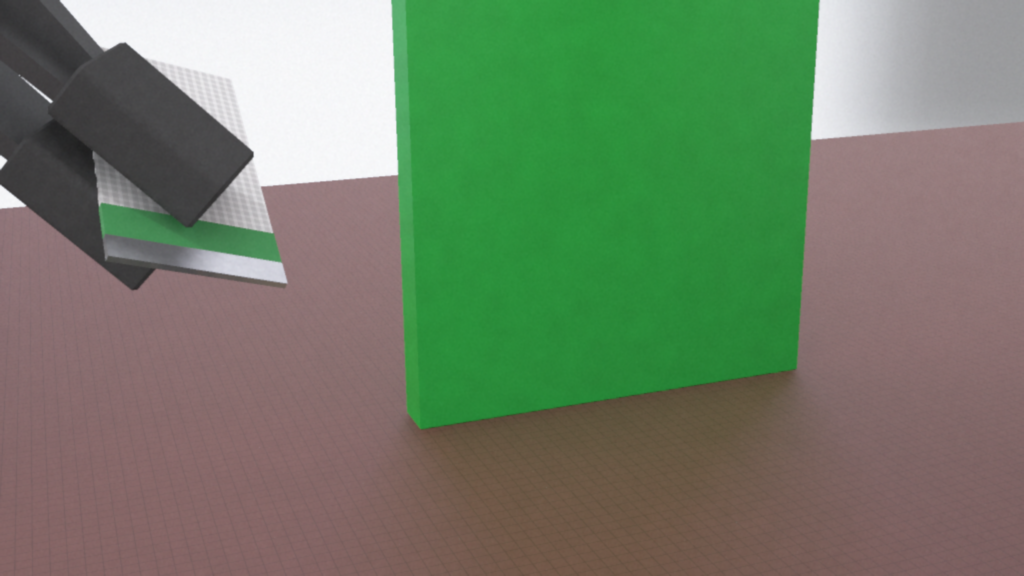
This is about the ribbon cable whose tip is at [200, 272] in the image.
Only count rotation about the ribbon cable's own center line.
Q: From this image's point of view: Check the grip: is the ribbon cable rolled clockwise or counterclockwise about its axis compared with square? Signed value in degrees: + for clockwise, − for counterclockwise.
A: -16

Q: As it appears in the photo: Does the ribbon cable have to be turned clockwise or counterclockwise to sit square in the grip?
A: clockwise

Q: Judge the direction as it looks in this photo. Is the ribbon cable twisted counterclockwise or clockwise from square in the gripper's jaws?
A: counterclockwise
